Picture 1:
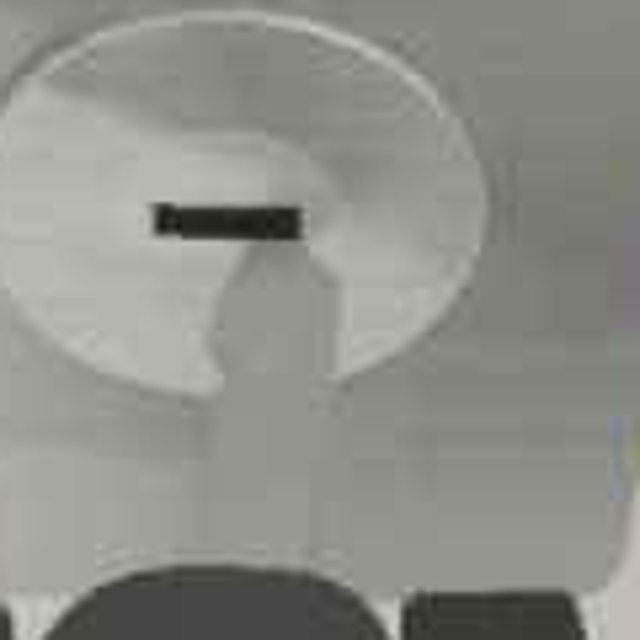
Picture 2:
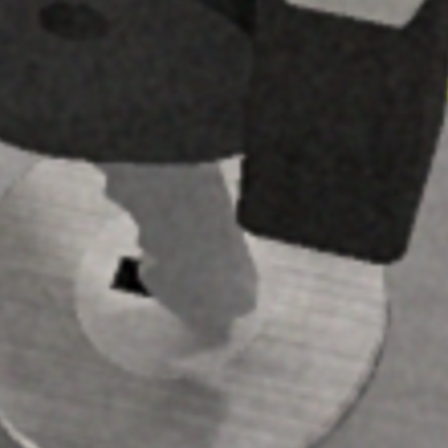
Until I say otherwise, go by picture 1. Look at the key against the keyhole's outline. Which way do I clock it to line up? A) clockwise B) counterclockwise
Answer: A

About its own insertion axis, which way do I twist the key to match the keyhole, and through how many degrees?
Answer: Clockwise, through 8 degrees.

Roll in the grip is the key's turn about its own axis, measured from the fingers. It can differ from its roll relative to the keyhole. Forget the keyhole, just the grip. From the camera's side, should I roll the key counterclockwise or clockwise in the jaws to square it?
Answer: clockwise

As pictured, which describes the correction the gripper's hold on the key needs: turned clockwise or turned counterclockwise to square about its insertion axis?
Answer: It needs to be turned clockwise.

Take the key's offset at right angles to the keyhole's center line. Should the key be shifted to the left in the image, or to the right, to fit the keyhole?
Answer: It should be shifted to the left.

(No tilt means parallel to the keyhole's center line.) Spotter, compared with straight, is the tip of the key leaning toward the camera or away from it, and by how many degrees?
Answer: Toward the camera, 5°

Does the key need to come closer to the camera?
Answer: Yes.

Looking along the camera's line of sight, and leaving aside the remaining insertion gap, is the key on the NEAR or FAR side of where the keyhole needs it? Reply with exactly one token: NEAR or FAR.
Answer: FAR

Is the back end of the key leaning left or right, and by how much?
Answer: Left, 5°

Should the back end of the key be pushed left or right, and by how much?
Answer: Right, 5°

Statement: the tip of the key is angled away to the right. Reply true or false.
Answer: true
